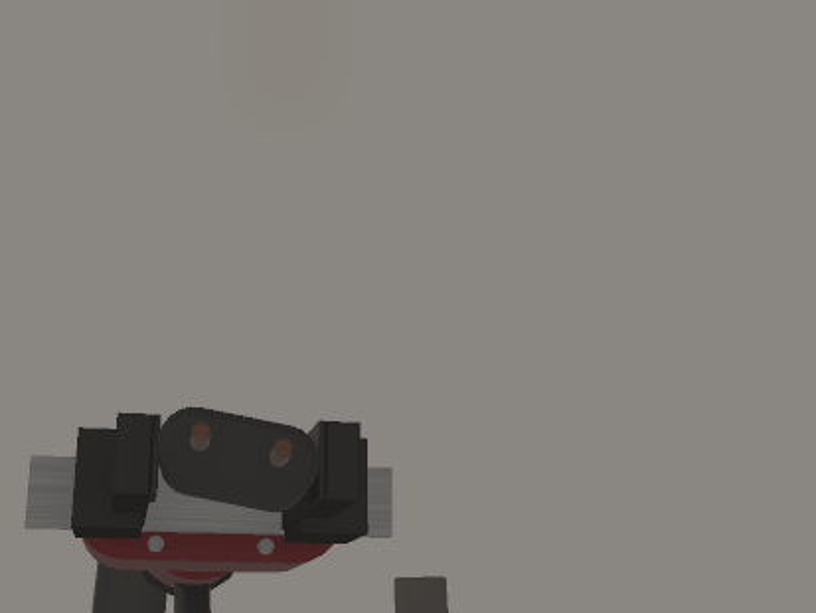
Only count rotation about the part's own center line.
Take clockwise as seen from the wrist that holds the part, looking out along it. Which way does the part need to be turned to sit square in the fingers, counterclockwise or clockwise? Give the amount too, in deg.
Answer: clockwise, 10°
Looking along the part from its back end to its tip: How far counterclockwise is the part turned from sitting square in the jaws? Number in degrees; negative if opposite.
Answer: 10
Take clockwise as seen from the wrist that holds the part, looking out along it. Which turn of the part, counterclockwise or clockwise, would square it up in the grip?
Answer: clockwise
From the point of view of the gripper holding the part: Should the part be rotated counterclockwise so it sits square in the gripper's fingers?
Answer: no
